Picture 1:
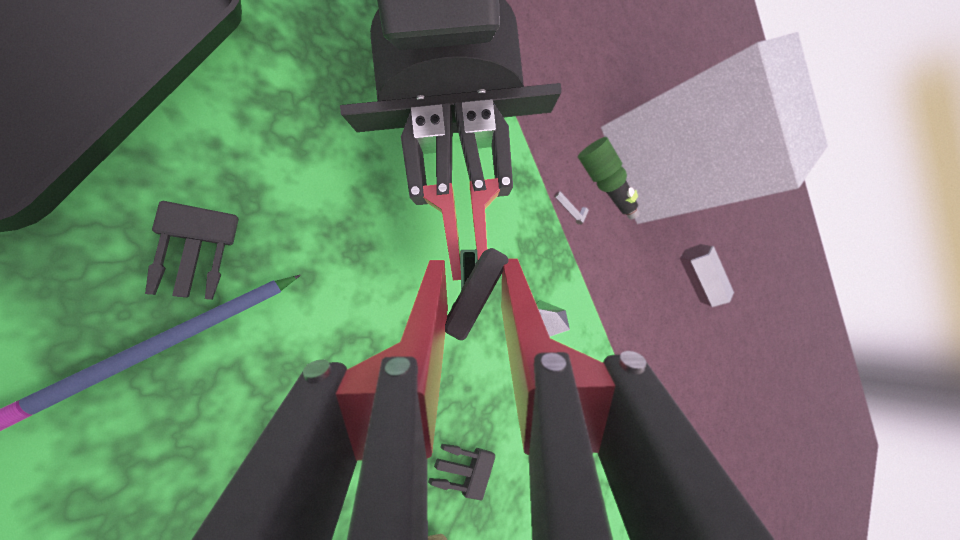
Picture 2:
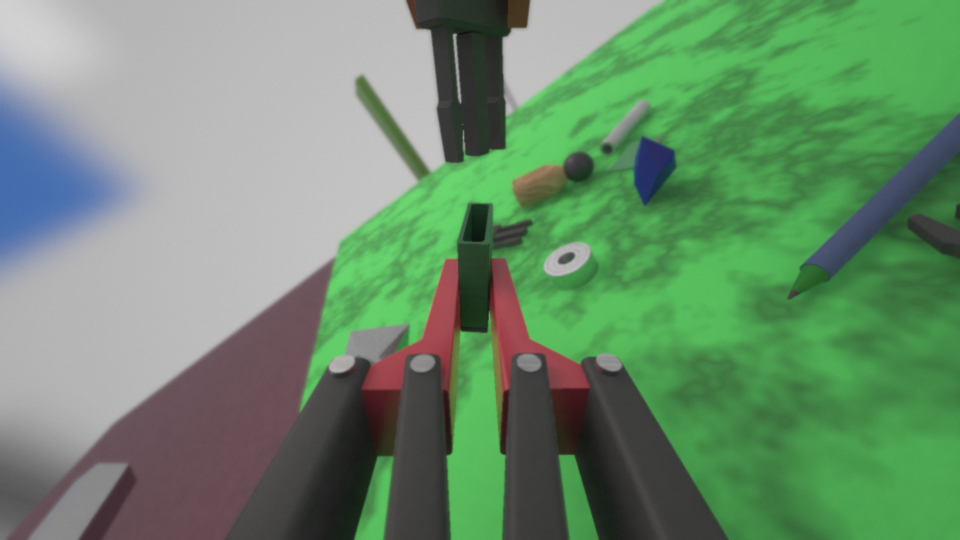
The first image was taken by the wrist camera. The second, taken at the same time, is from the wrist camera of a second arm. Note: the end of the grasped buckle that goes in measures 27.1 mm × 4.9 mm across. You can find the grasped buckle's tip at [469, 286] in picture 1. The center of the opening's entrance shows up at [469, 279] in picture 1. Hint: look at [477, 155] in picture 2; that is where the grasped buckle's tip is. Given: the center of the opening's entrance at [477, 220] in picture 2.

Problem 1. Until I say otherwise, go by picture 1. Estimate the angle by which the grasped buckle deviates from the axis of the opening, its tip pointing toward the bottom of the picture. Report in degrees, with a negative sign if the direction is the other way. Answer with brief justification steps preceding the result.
Tip at [469, 286]
30 mm back along its center line: [473, 290]
If it were straight, that would be at [467, 285]
The difference has a component of 5.7 px toward the bottom of the picture
At about 2.75 px/mm, that's 5.7 / 2.75 = 2.1 mm
Its tail end leans asin(2.1 / 30) = 4° that way, so its tip points toward the top of the picture
Final answer: -4
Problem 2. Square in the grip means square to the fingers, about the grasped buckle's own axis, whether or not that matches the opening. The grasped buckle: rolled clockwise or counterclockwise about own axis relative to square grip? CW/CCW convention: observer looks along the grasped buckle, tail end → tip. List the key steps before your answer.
Across its tip, its midline runs from [456, 309] to [482, 262]
Square in the fingers, that would run from [469, 312] to [468, 259]
So it's rolled about 31° clockwise
Final answer: Clockwise
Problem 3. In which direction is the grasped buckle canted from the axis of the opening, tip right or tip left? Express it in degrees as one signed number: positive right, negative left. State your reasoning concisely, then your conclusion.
Tip at [469, 286]
30 mm back along its center line: [473, 290]
If it were straight, that would be at [467, 285]
The difference has a component of 5.7 px right
At about 2.75 px/mm, that's 5.7 / 2.75 = 2.1 mm
Its tail end leans asin(2.1 / 30) = 4° that way, so its tip points left
Final answer: -4
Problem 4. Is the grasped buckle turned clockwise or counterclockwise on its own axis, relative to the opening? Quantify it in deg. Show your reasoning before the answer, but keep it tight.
Across its tip, its midline runs from [456, 309] to [482, 262]
Matched to the opening, that would run from [469, 312] to [468, 259]
So it's rolled about 30° clockwise
Final answer: 30° clockwise
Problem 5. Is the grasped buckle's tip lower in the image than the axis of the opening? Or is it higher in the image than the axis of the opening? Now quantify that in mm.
3.7 mm lower
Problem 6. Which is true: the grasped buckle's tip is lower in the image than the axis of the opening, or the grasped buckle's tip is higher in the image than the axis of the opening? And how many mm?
3.7 mm lower
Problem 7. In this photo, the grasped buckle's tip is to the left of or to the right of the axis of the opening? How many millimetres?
0.1 mm right
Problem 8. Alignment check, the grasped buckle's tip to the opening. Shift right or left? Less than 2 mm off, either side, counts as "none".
none
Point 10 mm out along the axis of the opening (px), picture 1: [469, 278]
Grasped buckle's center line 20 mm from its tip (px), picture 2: [472, 75]
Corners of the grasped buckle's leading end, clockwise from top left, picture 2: [444, 162], [493, 148], [506, 148], [458, 163]
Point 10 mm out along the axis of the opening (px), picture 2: [476, 189]
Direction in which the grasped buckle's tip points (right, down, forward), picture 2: [0.07, 0.89, 0.46]
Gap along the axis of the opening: 19.1 mm
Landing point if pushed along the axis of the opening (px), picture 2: [478, 216]
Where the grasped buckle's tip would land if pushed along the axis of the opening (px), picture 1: [469, 286]
